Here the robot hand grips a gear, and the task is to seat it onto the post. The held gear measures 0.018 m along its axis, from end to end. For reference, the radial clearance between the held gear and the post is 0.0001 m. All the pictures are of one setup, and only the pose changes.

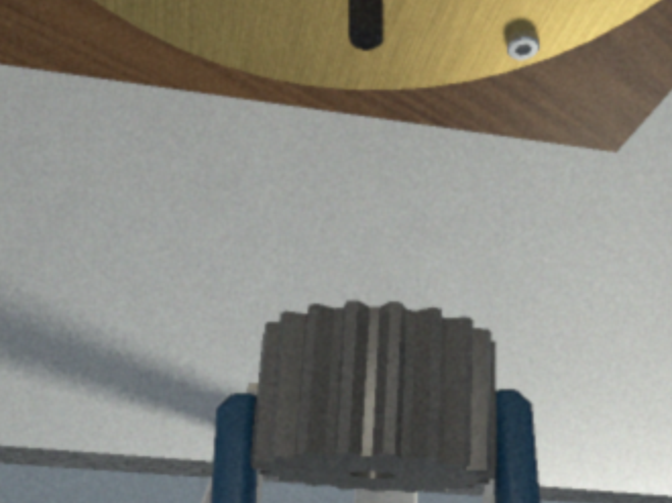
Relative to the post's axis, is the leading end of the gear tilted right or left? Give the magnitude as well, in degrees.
4 degrees right
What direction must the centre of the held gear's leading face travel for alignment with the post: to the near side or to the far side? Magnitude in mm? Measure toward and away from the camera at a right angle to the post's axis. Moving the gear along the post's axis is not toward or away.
0 mm
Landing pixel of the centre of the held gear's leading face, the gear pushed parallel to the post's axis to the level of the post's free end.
(373, 40)
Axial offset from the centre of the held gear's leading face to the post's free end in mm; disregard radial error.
51 mm

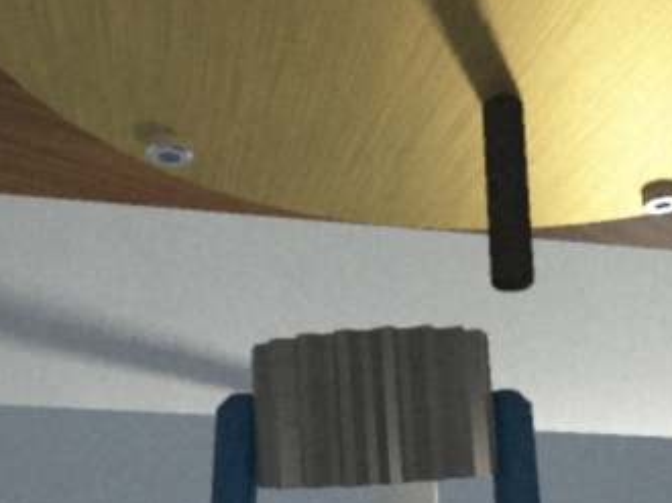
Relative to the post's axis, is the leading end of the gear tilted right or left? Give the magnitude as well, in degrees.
2 degrees left
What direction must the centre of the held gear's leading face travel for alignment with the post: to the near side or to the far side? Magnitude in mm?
5 mm to the near side
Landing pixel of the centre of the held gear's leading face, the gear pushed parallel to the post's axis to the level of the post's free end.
(368, 304)
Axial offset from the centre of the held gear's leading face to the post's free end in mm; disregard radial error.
5 mm

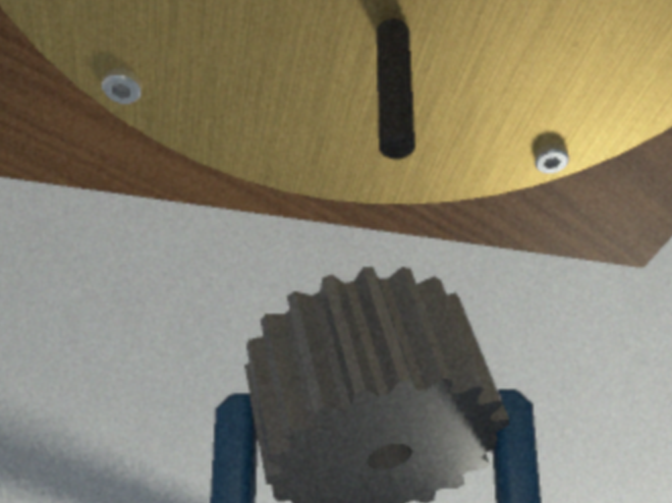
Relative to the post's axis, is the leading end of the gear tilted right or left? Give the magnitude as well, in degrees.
13 degrees left
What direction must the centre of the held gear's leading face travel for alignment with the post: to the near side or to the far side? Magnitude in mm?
6 mm to the near side
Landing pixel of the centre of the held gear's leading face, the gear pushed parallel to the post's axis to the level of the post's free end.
(356, 177)
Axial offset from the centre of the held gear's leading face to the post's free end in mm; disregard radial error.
31 mm

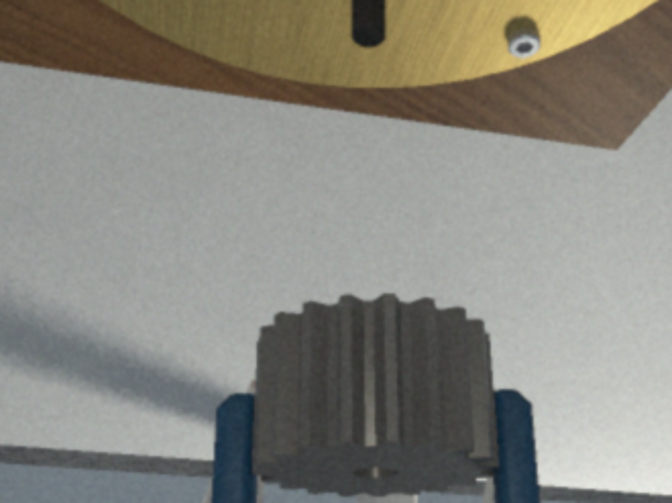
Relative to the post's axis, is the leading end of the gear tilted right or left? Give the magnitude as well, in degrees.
0 degrees
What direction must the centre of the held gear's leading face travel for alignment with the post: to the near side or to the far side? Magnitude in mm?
0 mm
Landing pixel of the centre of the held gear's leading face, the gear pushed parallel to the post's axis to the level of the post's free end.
(368, 38)
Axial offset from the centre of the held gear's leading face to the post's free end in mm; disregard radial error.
52 mm

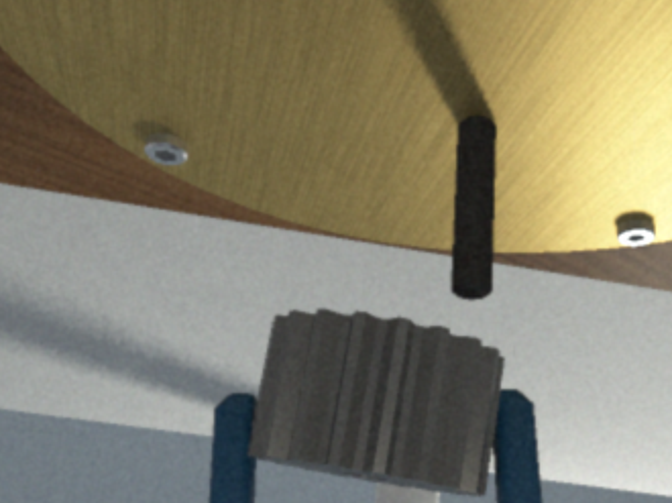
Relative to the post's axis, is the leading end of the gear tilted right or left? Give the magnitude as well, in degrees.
6 degrees right
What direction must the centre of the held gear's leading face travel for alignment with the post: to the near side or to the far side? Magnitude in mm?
1 mm to the near side
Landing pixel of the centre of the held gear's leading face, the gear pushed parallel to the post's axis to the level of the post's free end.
(390, 293)
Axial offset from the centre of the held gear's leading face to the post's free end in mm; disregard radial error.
7 mm

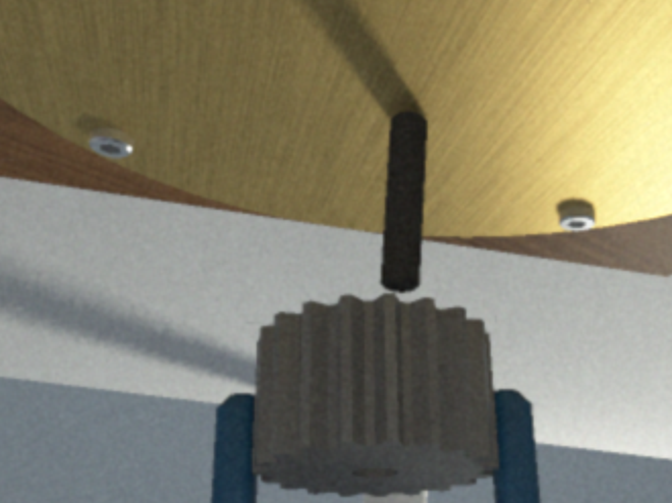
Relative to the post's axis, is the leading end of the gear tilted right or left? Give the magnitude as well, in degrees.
4 degrees left
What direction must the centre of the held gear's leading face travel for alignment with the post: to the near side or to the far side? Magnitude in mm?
1 mm to the far side
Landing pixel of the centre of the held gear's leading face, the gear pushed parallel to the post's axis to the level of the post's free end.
(377, 283)
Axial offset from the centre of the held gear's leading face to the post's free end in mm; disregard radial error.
8 mm

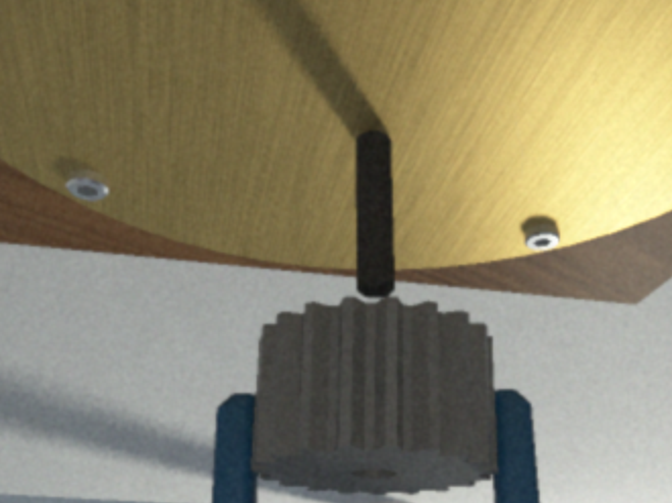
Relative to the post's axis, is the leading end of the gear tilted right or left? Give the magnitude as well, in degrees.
1 degree right
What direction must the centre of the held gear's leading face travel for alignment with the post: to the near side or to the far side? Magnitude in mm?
3 mm to the far side
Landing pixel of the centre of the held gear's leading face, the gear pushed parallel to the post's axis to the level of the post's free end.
(374, 281)
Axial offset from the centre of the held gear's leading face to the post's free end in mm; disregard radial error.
9 mm
